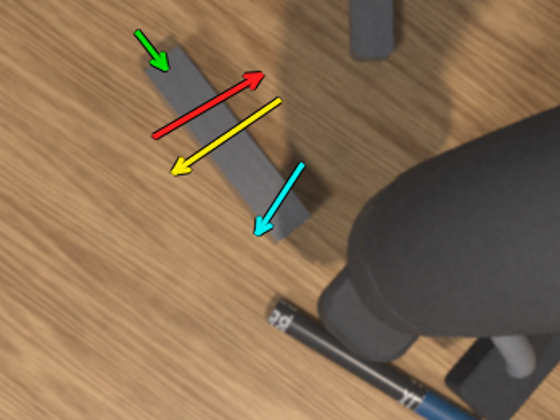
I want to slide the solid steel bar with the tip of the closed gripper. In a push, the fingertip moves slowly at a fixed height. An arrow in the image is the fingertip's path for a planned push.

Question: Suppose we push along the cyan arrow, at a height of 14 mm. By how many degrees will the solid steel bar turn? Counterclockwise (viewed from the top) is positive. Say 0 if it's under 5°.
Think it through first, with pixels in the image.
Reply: The push goes from [301, 165] to [257, 232].
In the image, it goes mostly down.
The center of mass is at [226, 147].
The push's line passes right of the center of mass.
Pushing down, right of the center of mass, turns it clockwise.
Answer: -28
